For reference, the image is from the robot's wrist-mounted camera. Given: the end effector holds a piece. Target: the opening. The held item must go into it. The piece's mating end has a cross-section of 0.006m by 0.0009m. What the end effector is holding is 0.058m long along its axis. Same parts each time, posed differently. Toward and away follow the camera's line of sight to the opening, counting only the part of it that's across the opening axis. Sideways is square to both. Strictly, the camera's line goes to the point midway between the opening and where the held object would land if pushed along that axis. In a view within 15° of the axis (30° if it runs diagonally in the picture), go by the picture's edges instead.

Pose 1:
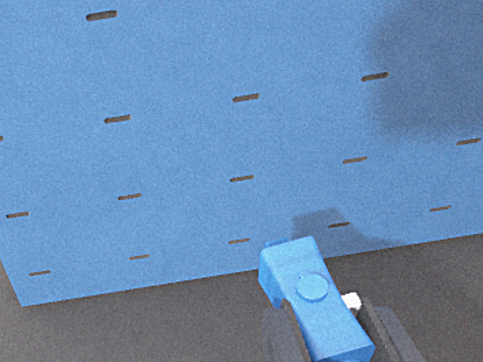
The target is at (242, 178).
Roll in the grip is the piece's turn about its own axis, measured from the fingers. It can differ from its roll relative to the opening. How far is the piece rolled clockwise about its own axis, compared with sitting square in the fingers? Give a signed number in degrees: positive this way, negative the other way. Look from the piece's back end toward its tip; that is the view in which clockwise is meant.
-6

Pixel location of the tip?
(275, 241)

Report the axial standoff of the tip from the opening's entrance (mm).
26.8 mm

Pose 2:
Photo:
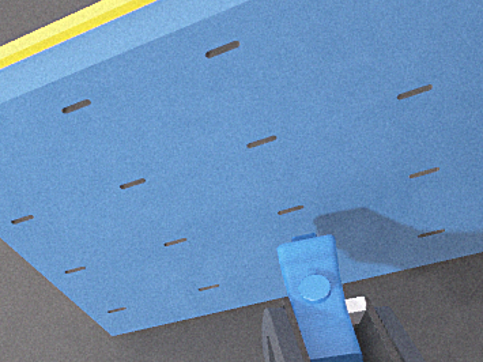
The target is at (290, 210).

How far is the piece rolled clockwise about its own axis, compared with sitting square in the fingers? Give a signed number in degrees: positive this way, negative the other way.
-17

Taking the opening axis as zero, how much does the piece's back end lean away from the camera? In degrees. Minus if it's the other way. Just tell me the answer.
-4

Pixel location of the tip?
(303, 235)

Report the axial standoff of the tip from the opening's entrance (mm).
7.9 mm

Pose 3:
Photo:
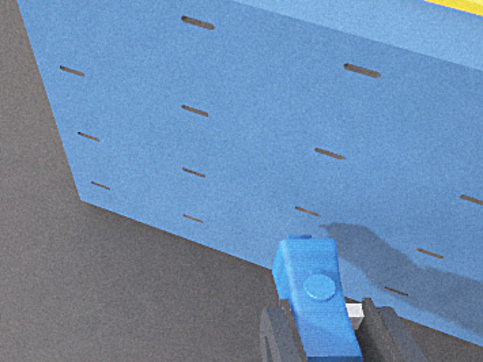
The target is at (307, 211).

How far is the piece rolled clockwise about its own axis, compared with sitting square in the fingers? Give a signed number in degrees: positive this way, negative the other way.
0

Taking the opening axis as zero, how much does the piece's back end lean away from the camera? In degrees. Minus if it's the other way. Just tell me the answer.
-16

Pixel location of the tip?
(299, 235)

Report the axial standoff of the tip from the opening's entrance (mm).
9.7 mm

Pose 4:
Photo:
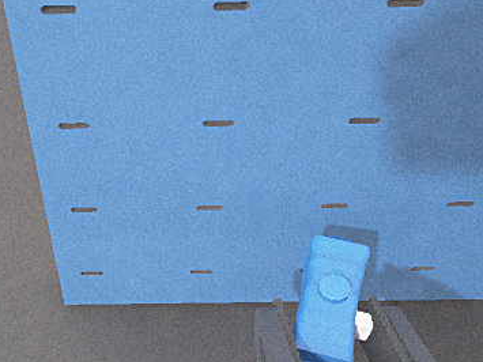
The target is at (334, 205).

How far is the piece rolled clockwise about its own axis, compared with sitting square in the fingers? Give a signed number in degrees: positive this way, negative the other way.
0

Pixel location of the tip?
(339, 238)

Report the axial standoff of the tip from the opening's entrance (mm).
9.2 mm

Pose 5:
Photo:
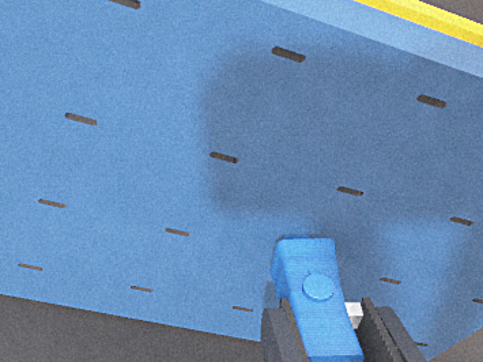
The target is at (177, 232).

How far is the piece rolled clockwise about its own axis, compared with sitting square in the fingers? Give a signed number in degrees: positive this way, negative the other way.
0

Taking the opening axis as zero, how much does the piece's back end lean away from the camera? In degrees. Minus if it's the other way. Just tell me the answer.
-2

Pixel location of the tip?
(296, 236)

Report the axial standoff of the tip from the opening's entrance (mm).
0.7 mm

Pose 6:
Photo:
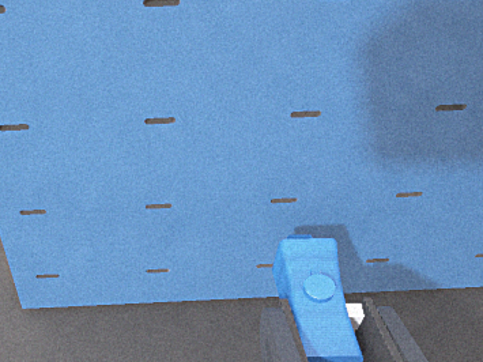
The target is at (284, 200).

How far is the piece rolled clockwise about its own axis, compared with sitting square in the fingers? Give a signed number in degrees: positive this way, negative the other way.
0

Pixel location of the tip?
(299, 235)

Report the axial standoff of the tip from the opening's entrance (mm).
9.1 mm

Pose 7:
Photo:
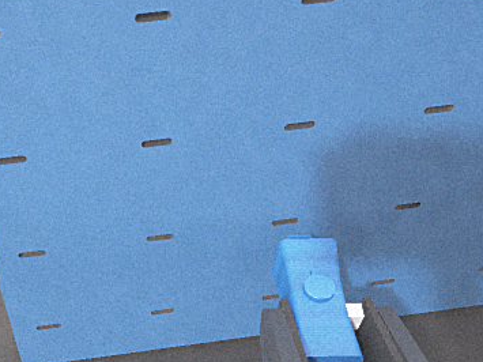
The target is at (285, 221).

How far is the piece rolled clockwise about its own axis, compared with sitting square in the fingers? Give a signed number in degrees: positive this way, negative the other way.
0

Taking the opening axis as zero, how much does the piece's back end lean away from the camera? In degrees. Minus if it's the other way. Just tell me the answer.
+5

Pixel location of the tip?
(299, 235)

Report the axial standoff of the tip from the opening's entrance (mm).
3.8 mm

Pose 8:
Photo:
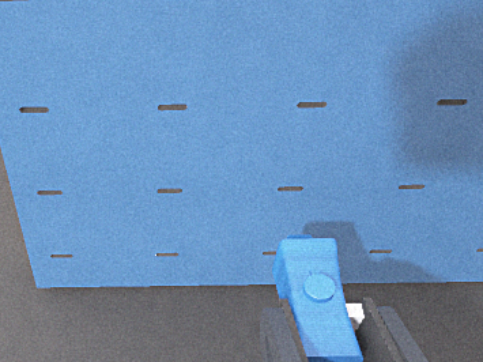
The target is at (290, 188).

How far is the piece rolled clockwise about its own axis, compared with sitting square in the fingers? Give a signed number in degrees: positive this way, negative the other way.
0

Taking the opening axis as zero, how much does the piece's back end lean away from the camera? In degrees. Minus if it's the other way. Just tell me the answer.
0

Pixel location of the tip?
(299, 235)

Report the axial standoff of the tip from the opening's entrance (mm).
16.1 mm
